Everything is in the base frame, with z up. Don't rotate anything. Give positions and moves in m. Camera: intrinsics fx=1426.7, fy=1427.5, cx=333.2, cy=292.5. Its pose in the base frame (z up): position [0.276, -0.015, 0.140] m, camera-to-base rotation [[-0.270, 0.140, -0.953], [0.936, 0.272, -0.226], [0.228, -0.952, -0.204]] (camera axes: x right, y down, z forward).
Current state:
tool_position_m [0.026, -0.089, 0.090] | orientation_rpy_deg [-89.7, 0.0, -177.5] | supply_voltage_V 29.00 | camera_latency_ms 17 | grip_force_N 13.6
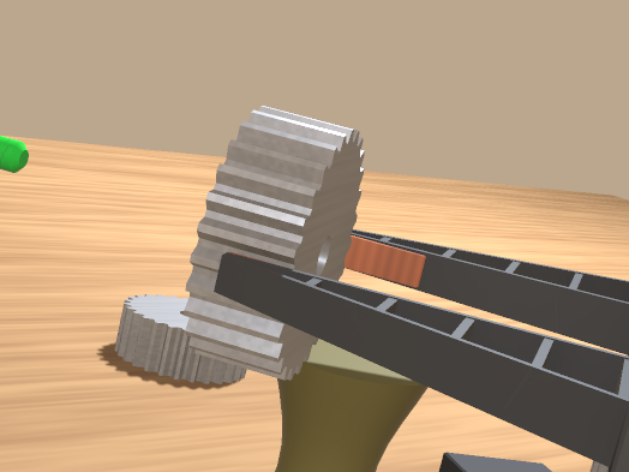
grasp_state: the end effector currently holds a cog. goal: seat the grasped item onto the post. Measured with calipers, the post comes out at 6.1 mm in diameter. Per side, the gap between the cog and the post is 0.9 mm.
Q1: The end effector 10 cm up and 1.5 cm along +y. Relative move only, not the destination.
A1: [0.000, 0.015, 0.100]
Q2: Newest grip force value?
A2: 13.6 N
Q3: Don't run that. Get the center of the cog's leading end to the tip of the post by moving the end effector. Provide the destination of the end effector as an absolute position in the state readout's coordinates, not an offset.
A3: [0.035, -0.129, 0.094]
